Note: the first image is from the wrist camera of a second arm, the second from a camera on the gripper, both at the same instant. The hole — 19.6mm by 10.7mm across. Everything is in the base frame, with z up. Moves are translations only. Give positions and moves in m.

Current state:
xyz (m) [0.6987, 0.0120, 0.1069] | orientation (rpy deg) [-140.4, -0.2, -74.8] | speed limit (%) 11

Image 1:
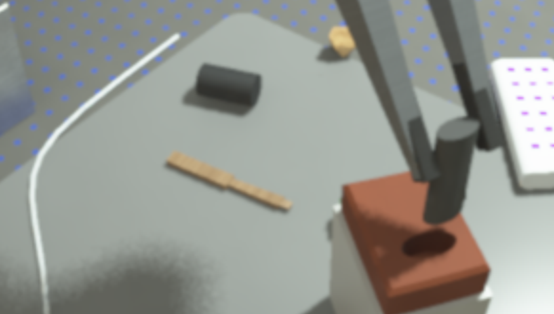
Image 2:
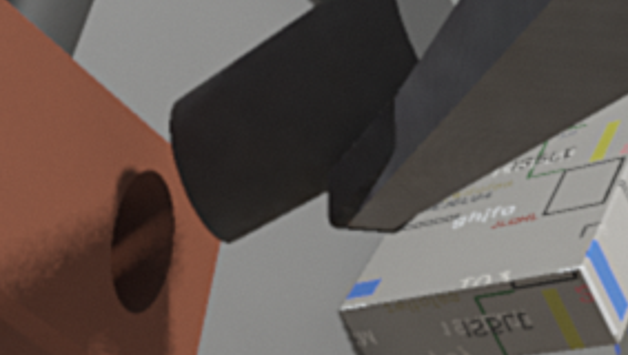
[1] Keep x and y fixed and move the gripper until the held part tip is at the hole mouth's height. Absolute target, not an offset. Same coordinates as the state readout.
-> [0.6987, 0.0120, 0.0959]
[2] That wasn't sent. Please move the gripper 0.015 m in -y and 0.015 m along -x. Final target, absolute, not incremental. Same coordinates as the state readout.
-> [0.6837, -0.0030, 0.1069]
